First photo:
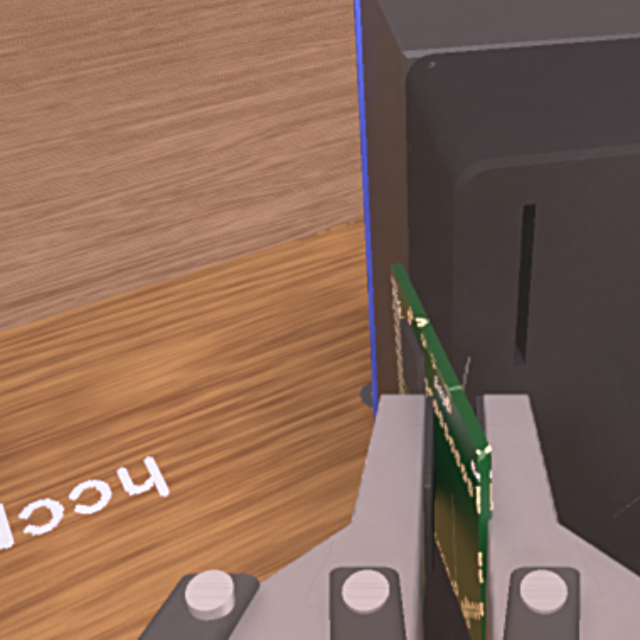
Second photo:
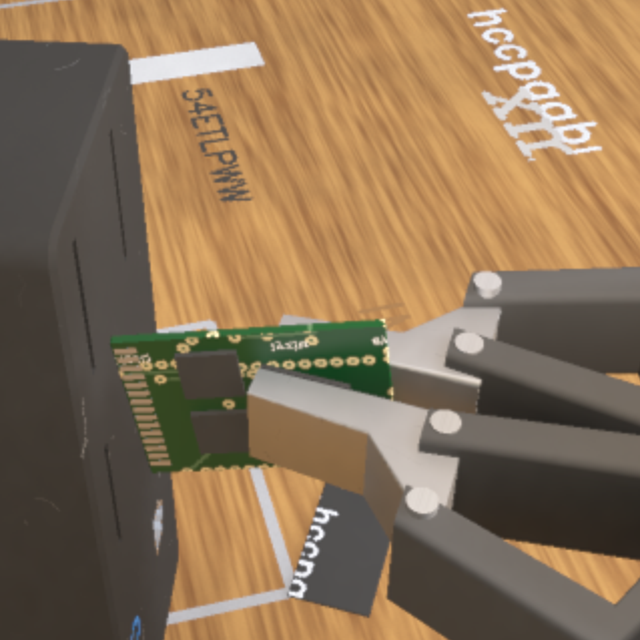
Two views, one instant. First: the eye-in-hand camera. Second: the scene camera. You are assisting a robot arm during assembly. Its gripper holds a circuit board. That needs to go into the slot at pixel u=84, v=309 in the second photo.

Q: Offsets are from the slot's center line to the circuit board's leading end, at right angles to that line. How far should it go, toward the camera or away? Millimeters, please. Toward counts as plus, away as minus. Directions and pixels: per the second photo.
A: -15.9 mm

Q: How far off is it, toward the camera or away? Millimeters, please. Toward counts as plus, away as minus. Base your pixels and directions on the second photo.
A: +15.9 mm

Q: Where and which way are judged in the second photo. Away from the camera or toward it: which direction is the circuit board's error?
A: Toward the camera.

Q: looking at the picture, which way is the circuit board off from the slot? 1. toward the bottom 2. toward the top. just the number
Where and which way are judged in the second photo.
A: 1

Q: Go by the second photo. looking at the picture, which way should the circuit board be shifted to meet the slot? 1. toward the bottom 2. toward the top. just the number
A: 2

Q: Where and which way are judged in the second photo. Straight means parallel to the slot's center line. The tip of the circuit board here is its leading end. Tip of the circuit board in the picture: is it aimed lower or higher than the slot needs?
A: lower

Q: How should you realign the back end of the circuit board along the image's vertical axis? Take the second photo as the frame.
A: Tilt it down

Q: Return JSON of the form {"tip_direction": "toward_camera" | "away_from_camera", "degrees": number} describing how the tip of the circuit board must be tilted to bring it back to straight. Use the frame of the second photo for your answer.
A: {"tip_direction": "toward_camera", "degrees": 4}
